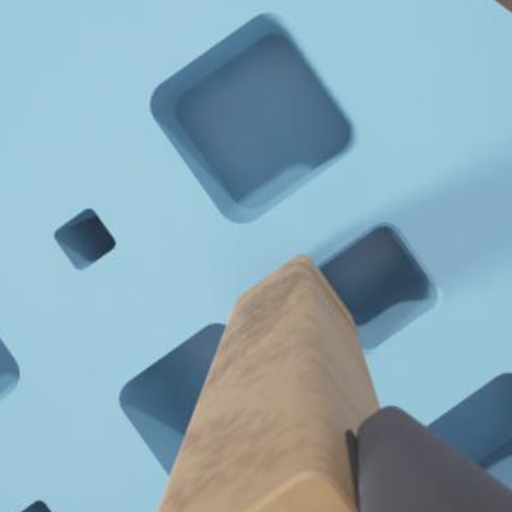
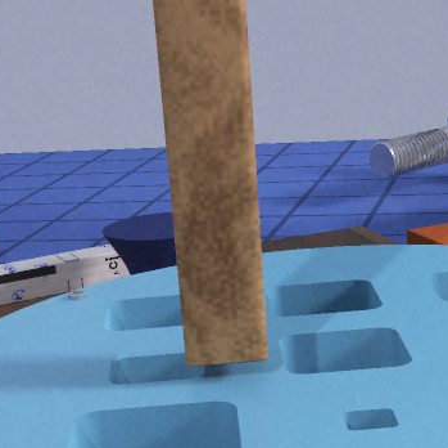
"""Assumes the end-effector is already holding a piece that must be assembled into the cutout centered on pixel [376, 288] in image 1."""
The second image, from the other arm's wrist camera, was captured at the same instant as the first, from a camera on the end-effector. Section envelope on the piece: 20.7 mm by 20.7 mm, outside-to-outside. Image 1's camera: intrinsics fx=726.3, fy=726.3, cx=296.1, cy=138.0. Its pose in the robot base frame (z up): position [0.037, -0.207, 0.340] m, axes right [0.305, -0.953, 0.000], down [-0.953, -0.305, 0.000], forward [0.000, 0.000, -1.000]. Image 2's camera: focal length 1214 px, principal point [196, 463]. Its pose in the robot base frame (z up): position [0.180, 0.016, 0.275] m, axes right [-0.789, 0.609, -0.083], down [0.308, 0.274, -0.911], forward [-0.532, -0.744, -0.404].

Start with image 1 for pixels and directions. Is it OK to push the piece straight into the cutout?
No. Move the piece 19.4 mm right and 4.3 mm toward the top of the picture. Then slide it straight in.
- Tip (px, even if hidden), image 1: [294, 312]
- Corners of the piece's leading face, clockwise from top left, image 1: [233, 302], [304, 251], [354, 322], [283, 372]
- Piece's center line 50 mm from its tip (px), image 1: [292, 387]
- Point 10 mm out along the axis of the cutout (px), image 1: [381, 298]
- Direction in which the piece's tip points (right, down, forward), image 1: [0.00, 0.00, 1.00]
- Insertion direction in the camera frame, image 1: [0.00, 0.00, 1.00]
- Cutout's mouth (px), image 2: [157, 365]
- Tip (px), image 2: [226, 351]
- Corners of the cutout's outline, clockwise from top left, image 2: [115, 355], [199, 347], [201, 376], [111, 384]
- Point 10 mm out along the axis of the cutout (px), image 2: [153, 329]
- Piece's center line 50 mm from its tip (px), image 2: [210, 152]
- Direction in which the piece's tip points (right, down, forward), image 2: [0.08, 0.91, 0.40]
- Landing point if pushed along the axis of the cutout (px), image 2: [227, 369]
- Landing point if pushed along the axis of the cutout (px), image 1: [294, 307]
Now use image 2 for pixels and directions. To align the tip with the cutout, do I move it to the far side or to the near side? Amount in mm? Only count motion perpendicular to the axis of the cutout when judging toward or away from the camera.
Far side, 8.1 mm
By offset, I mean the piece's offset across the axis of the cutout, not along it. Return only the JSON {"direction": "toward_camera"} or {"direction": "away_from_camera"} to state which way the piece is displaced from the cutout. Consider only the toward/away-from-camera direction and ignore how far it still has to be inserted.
{"direction": "toward_camera"}
